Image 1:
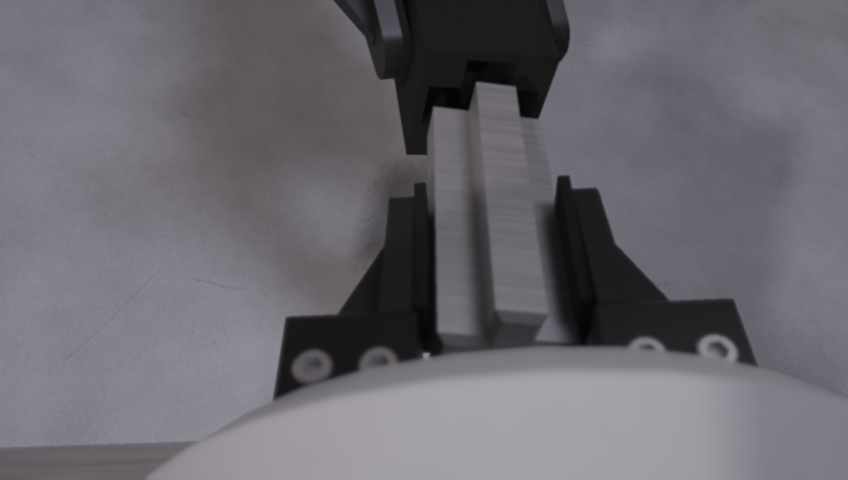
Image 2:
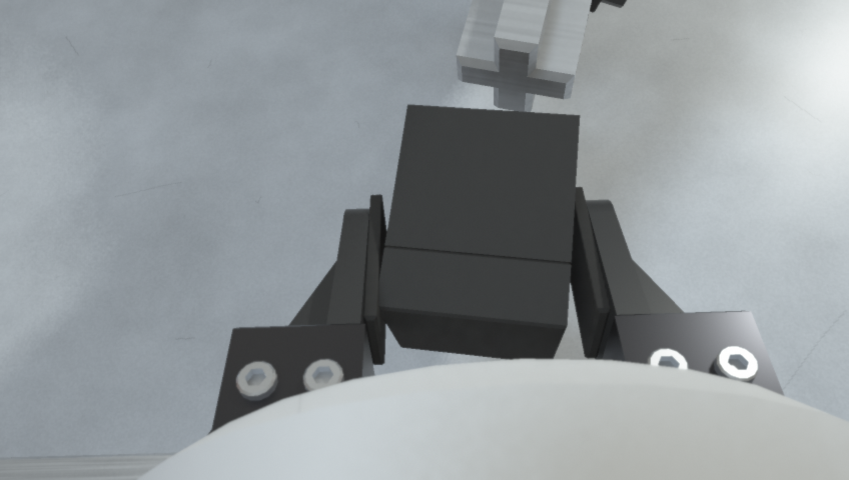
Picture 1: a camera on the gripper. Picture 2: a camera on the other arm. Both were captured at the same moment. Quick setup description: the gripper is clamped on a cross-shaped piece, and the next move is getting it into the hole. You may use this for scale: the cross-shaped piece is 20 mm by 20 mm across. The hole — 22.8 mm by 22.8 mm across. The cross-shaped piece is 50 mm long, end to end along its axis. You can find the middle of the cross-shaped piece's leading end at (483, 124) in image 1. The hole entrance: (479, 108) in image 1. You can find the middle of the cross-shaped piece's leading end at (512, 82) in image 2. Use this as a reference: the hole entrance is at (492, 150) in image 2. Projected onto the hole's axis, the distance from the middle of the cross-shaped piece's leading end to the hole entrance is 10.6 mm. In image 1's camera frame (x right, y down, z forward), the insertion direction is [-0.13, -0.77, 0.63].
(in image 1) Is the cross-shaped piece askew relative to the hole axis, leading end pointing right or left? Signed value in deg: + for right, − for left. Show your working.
Leading end at (483, 124)
30 mm back along its center line: (494, 247)
If it were straight, that would be at (517, 248)
The difference has a component of 21.9 px left
At about 6.32 px/mm, that's 21.9 / 6.32 = 3.5 mm
Its rear end leans asin(3.5 / 30) = 7° that way, so its leading end points right
So: +7
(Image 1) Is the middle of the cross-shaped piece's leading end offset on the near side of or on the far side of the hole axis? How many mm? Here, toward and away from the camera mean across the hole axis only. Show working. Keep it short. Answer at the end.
Image 1: leading end at (483, 124), hole at (479, 108)
Image 2: leading end at (512, 82), hole at (492, 150)
Let g be the gap along the axis, d the offset away from image 1's camera, and s the offset to the right in image 1
s ≈ -0.1 mm
In image 1 it looks 2.9 mm out along the axis: 0.66 g + 0.75 d = 2.9
In image 2 it looks 11.8 mm out along the axis: 0.88 g - 0.44 d + 0.17 s = 11.8
Solving: g = 10.7 mm, d = -5.5 mm
So: Near side, 5.5 mm
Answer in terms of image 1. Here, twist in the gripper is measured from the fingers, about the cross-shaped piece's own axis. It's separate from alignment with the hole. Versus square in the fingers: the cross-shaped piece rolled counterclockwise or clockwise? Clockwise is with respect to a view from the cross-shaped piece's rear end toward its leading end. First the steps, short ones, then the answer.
Across its leading end, its midline runs from (436, 118) to (529, 129)
Square in the fingers, that would run from (435, 126) to (530, 121)
So it's rolled about 13° clockwise
So: Clockwise
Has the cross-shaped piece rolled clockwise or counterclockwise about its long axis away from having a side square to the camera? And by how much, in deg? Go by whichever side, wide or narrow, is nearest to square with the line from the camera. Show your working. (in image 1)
Across its leading end, its midline runs from (436, 118) to (529, 129)
Square to the camera, that would run from (436, 129) to (531, 118)
So it's rolled about 16° clockwise
So: Clockwise, 16 degrees
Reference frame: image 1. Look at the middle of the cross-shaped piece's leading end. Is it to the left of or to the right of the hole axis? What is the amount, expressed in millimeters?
Left, 0.1 mm
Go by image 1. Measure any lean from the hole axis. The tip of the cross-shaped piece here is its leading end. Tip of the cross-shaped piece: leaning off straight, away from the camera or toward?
Away
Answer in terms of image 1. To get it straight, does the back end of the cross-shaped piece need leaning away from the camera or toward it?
Away from the camera
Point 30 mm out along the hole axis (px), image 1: (510, 219)
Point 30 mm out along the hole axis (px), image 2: (507, 8)
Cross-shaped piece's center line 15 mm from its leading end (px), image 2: (530, 11)
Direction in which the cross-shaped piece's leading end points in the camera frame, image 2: [-0.25, 0.91, -0.32]
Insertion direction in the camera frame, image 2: [-0.13, 0.93, -0.34]
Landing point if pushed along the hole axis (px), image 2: (507, 137)
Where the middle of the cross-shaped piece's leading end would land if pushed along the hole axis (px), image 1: (473, 88)
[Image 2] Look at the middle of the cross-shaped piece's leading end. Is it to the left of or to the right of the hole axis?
Right
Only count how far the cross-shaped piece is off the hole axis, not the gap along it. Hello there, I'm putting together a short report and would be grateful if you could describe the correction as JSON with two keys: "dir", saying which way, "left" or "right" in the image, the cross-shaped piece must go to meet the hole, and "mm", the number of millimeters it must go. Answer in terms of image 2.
{"dir": "left", "mm": 2.2}
